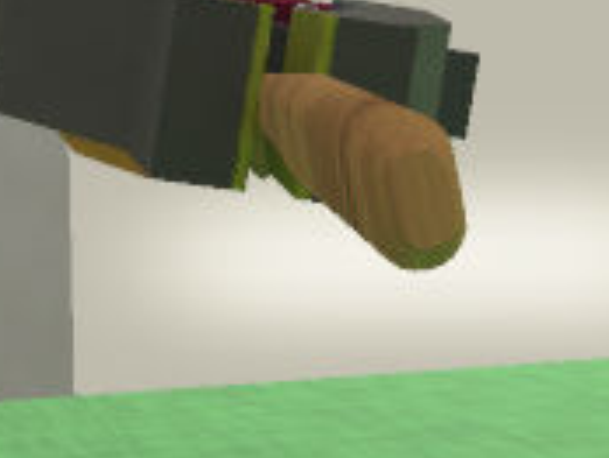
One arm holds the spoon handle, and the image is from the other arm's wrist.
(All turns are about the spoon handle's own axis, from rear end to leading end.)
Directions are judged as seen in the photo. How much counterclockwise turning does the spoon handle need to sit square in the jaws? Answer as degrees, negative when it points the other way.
-21

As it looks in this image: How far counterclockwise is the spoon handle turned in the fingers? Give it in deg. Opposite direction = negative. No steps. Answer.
21
